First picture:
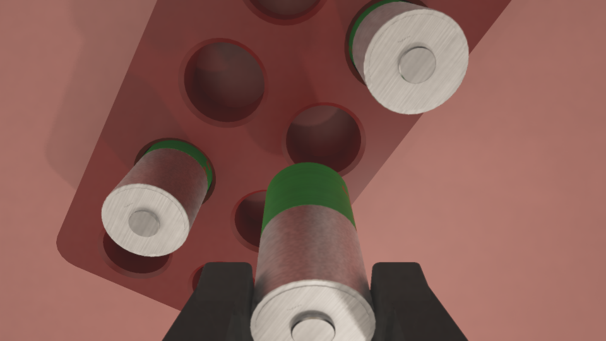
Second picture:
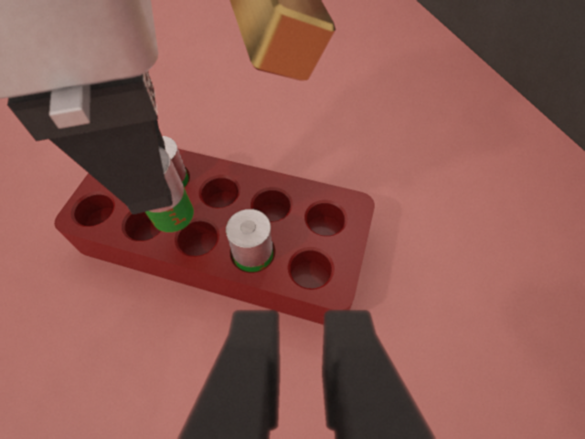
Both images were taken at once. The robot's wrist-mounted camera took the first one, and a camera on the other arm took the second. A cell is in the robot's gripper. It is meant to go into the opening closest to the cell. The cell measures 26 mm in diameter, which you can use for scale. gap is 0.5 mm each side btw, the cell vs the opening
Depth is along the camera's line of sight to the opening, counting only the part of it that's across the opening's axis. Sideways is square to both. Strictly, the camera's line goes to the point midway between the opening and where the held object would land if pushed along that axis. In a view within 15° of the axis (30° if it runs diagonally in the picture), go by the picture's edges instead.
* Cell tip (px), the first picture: (307, 198)
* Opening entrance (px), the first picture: (323, 143)
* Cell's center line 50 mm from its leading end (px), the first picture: (313, 328)
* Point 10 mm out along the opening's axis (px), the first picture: (325, 154)
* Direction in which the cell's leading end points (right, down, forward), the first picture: [-0.01, -0.47, 0.88]
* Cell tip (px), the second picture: (173, 214)
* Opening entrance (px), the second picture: (197, 236)
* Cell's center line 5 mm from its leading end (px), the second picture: (170, 210)
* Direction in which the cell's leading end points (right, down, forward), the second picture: [0.03, 0.51, 0.86]
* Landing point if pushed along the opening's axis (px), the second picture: (181, 232)
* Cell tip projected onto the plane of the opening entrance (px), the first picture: (306, 167)

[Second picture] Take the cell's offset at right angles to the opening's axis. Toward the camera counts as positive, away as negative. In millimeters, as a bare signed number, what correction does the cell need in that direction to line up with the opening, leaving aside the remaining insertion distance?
8

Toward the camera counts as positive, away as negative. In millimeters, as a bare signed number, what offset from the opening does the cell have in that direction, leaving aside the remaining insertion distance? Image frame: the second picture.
-8
